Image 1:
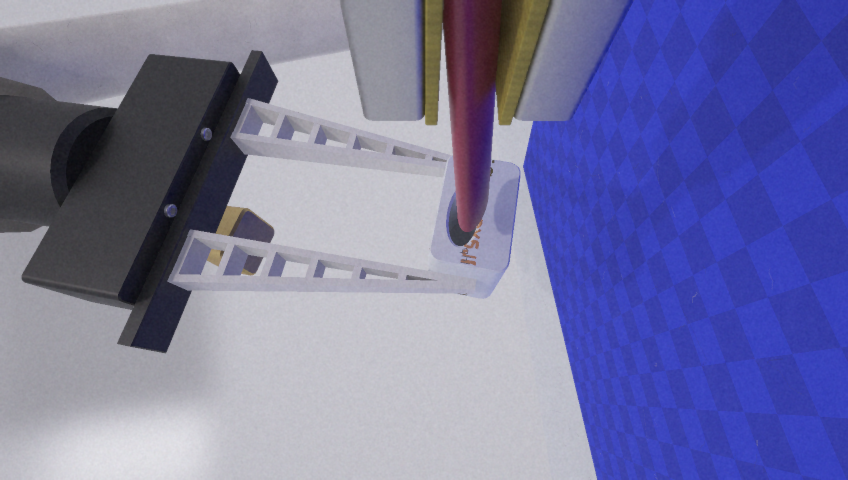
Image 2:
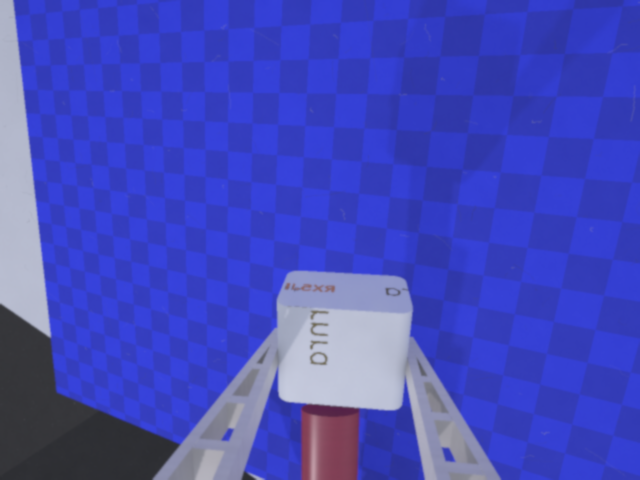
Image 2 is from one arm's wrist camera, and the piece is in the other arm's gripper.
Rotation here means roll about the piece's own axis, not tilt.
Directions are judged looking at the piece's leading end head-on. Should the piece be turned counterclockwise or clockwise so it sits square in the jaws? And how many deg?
15° clockwise
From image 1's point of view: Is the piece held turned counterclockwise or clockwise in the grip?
clockwise
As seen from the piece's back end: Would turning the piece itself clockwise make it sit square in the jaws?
no
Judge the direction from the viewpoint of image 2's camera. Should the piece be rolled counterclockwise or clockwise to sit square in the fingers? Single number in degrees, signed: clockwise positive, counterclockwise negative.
15
